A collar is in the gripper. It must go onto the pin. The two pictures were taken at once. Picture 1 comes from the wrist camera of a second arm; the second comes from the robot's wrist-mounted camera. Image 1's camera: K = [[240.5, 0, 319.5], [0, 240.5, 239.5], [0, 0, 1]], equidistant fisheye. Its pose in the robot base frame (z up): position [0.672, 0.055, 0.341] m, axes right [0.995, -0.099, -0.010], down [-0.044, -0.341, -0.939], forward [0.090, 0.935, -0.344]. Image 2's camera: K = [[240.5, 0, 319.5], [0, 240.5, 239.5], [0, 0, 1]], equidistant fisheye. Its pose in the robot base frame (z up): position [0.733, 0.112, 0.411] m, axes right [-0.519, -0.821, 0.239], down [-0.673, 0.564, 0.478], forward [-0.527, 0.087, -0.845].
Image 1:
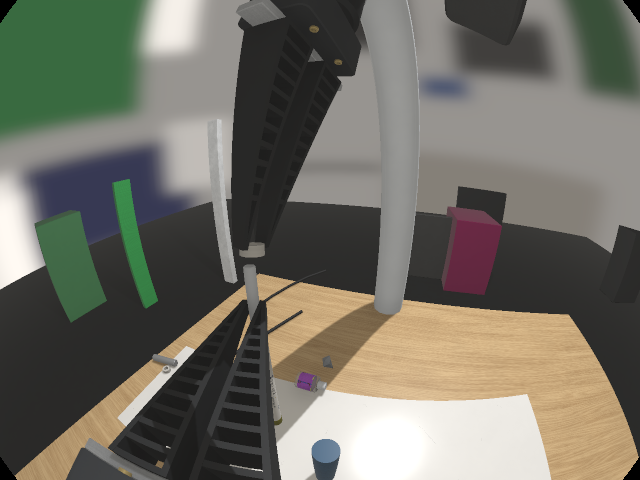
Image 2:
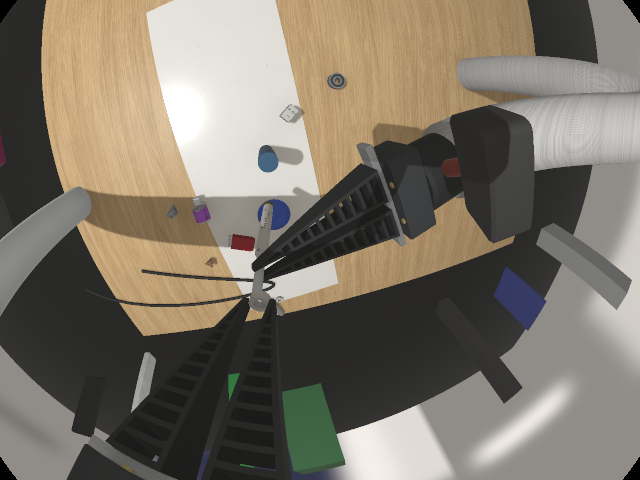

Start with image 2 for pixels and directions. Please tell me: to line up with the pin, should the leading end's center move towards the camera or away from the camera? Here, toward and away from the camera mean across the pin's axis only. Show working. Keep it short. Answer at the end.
Image 2: leading end at [260, 297], pin at [256, 296]
Image 1: leading end at [252, 255], pin at [249, 265]
Let g be the gap along the axis, d the offset away from image 2's camera, and s the offset to the right in image 2
s ≈ 3.1 mm
In image 2 it looks 0.5 mm out along the axis: 0.73 g + 0.68 d - 0.01 s = 0.5
In image 1 it looks 6.0 mm out along the axis: 0.96 g + 0.25 d - 0.16 s = 6.0
Solving: g = 9.1 mm, d = -9.0 mm
=> Away
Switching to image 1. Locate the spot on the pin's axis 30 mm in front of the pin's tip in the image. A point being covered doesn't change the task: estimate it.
[245, 217]
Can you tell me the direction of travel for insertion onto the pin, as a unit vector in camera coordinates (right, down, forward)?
[0.02, 0.98, 0.21]
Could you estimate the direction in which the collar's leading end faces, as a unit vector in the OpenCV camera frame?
[-0.03, 0.99, 0.13]
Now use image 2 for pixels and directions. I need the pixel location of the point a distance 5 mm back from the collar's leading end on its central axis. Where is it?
[259, 303]
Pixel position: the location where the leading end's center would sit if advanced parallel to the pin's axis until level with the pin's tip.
[261, 288]
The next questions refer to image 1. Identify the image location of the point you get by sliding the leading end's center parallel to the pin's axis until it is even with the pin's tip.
[253, 270]
